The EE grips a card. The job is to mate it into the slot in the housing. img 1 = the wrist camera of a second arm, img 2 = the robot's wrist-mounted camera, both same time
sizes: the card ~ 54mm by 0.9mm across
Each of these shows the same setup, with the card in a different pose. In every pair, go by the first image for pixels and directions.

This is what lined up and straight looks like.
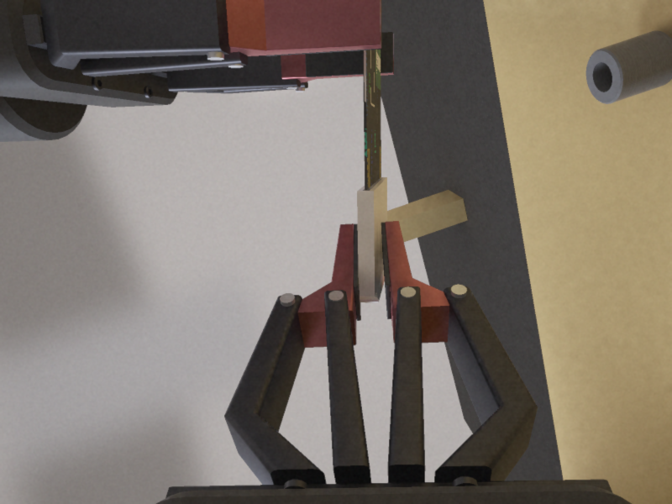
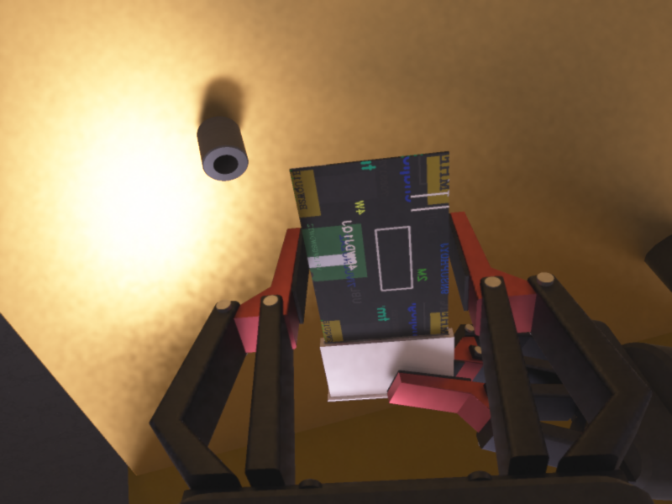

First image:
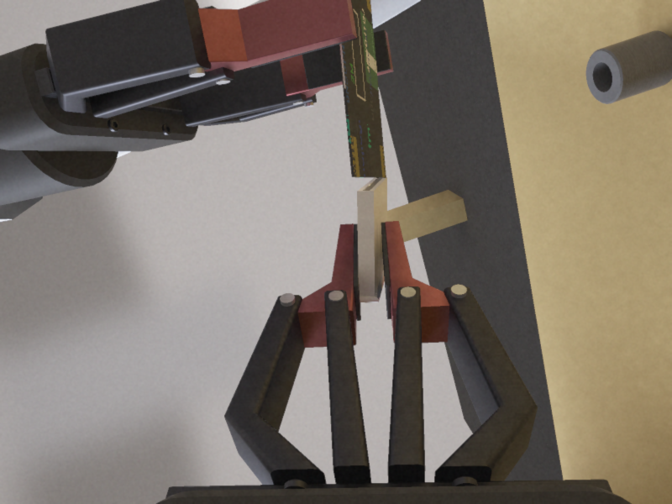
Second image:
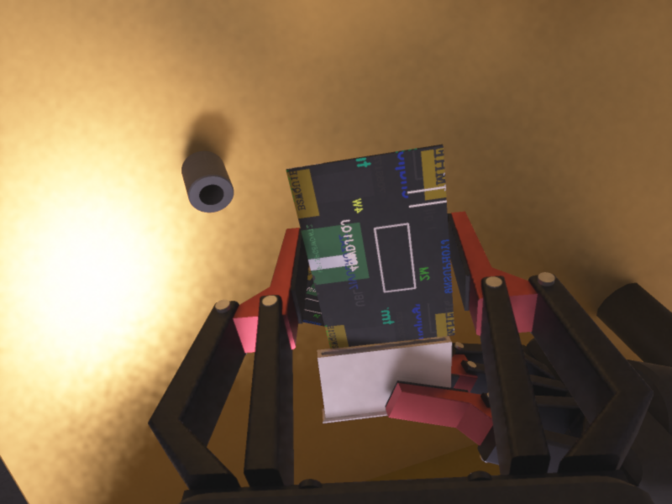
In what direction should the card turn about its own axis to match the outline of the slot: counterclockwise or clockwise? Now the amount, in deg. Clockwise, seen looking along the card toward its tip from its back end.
6° counterclockwise
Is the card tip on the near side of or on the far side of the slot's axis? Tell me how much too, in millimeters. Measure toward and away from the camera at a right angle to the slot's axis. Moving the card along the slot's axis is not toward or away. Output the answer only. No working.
3 mm to the near side

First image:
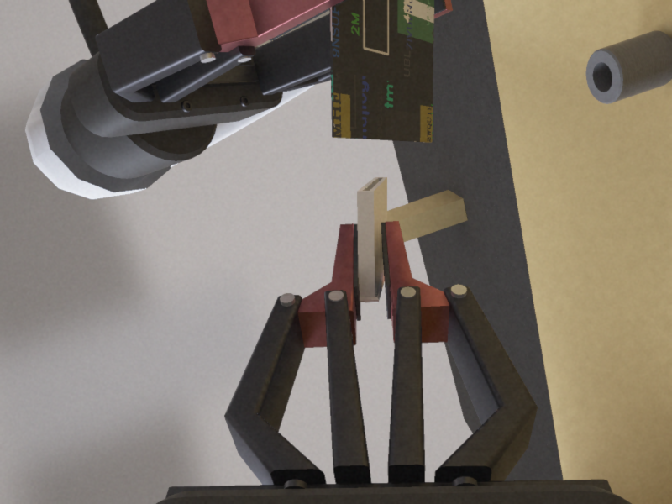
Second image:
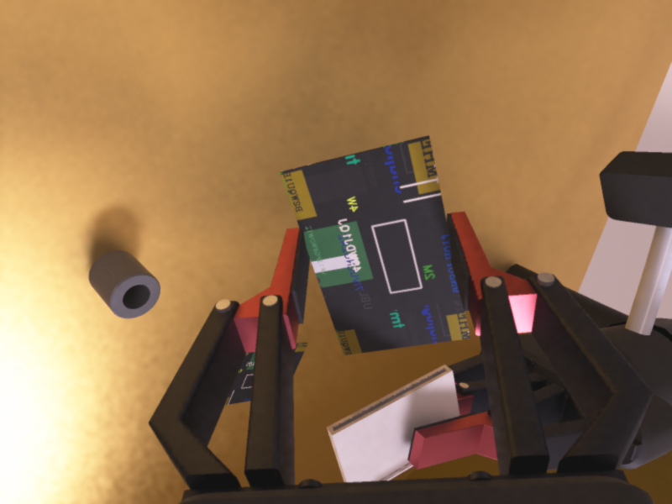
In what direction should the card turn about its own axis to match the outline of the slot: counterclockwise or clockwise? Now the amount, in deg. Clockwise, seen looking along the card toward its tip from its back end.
34° counterclockwise
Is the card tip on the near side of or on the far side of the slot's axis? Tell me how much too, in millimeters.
14 mm to the near side

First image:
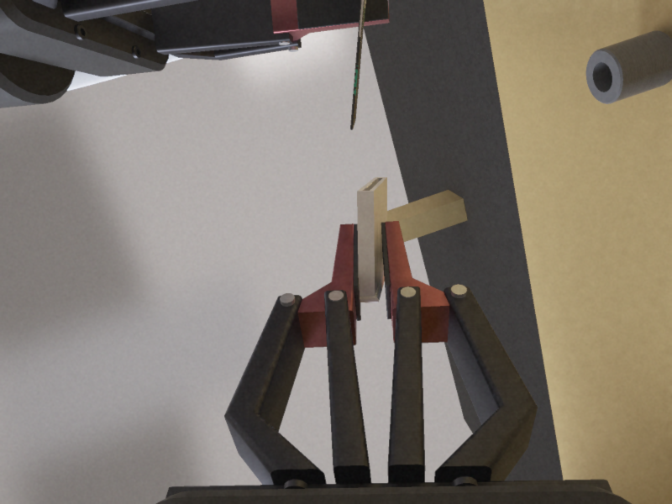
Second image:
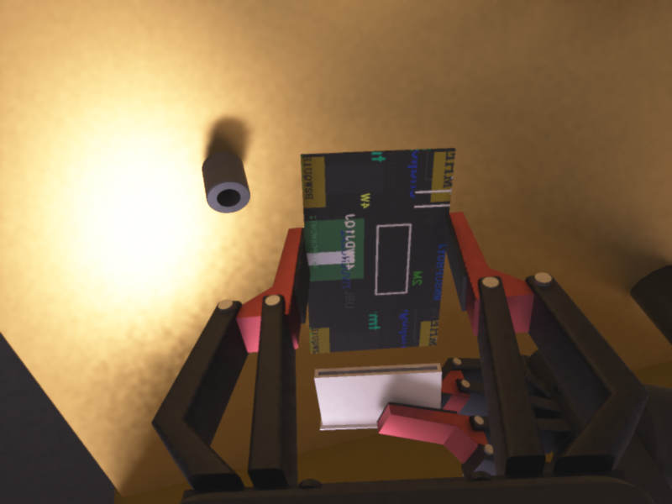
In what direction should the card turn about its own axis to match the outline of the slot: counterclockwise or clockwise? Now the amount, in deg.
7° clockwise
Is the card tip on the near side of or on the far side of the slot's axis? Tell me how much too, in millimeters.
1 mm to the far side

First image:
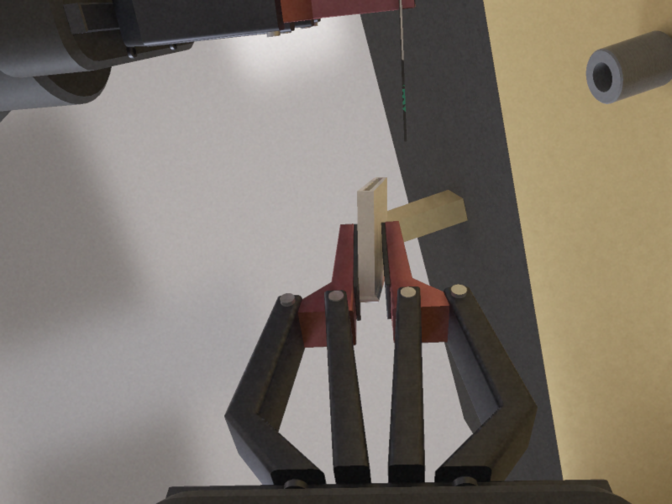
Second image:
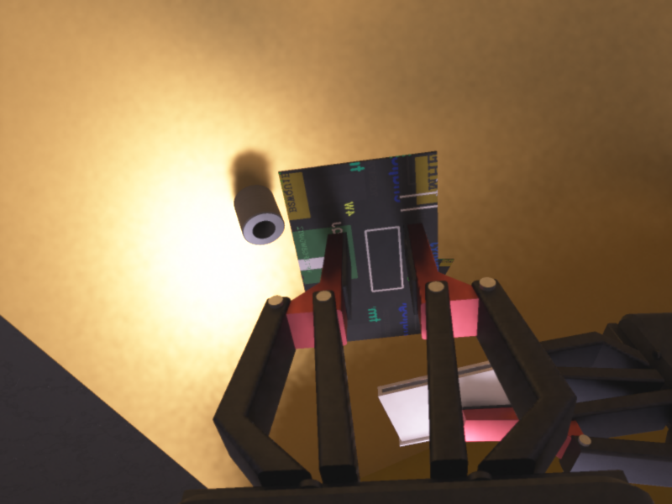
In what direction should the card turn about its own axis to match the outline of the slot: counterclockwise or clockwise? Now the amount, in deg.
2° clockwise
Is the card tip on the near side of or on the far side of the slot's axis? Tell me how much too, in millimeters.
21 mm to the far side
